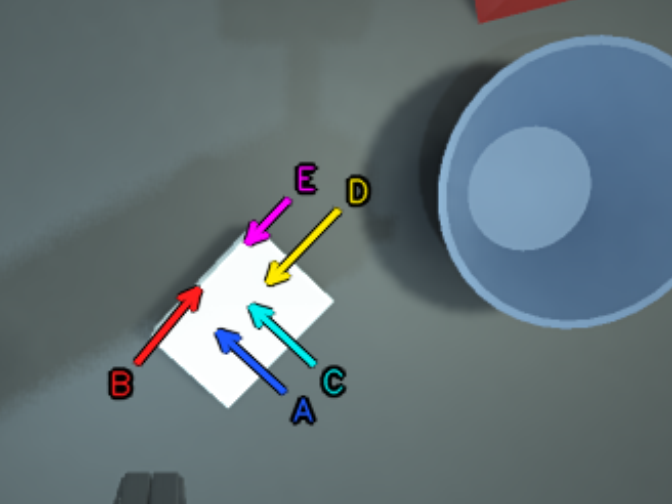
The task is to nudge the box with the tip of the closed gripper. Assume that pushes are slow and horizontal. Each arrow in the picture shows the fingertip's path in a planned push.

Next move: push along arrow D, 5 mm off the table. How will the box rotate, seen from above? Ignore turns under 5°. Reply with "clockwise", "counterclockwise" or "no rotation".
no rotation
